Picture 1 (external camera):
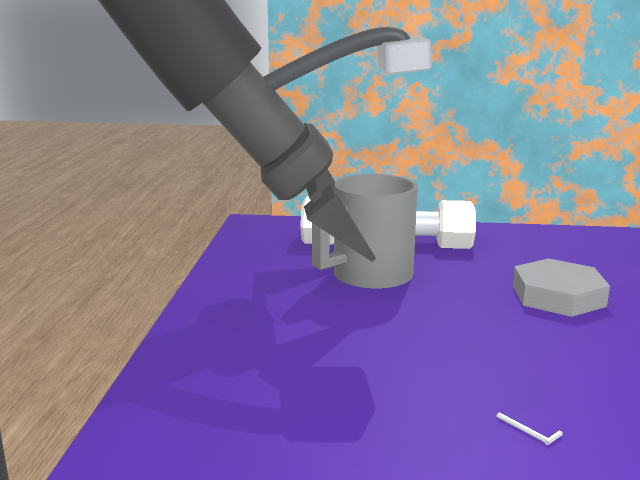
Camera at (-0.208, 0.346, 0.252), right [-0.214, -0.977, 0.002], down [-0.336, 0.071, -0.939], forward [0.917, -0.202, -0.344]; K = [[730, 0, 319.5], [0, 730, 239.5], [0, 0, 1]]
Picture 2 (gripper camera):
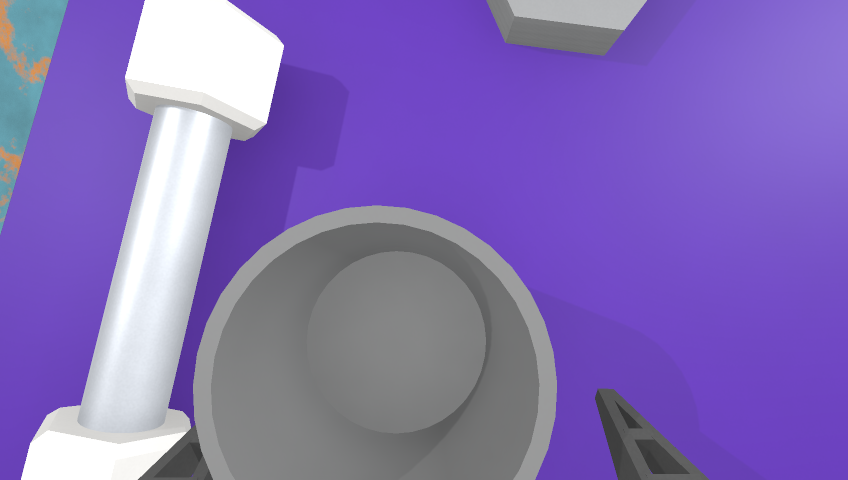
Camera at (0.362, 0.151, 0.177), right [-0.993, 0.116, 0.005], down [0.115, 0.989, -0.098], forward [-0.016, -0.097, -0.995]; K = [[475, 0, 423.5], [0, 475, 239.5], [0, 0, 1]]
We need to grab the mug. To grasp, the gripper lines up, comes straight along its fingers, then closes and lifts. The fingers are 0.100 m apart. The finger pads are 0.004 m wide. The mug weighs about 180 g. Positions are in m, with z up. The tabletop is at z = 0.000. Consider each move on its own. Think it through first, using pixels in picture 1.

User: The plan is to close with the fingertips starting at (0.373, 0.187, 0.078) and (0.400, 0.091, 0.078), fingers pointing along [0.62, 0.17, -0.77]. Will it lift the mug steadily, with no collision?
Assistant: Open fingertips: (355, 189) and (449, 175)
Their height above the table: 0.078 m
Way in: clear.
The fingers overlap it by 0.006 m from their tips.
Width at the pads: 0.003 m
Once gripped, the pads press on it head-on.
Weight: about 180 g
Center of mass: (369, 236)
The pads can hold that.
Answer: Yes.

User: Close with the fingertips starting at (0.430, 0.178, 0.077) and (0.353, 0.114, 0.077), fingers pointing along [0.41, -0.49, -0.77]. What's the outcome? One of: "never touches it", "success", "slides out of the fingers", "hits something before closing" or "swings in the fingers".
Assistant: Open fingertips: (349, 174) and (444, 193)
Their height above the table: 0.077 m
Way in: clear.
The fingers overlap it by 0.008 m from their tips.
They meet a corner or a slope.
That's too steep for friction to hold.
Answer: slides out of the fingers
